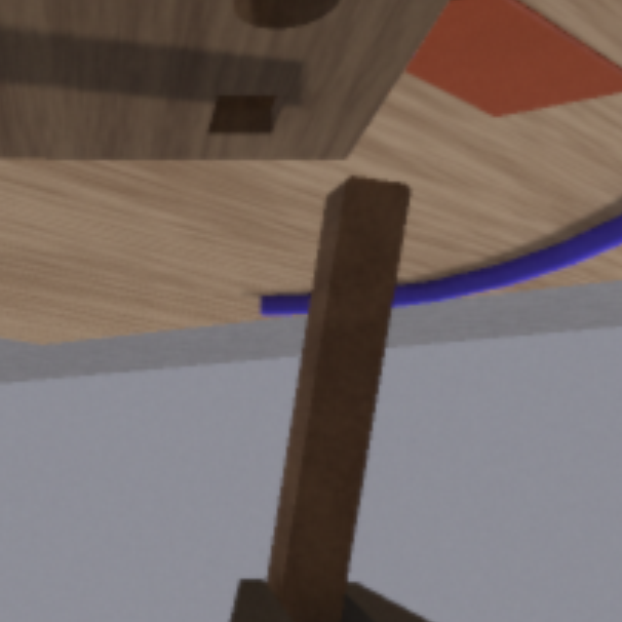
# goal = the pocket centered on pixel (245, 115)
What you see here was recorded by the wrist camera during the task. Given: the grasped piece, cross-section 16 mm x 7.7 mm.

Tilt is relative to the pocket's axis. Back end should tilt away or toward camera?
toward
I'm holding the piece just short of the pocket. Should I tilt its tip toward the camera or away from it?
Away from the camera.
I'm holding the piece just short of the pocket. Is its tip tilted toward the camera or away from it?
Toward the camera.
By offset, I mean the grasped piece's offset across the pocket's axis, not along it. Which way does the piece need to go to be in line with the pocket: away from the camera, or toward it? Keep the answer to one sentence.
It needs to go away from the camera.
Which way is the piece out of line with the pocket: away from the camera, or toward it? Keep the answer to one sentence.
It is out of line toward the camera.
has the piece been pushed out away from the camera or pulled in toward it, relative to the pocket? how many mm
pulled in toward the camera, 5 mm
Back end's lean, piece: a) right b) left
b
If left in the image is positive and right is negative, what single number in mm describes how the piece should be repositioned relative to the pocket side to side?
+15 mm
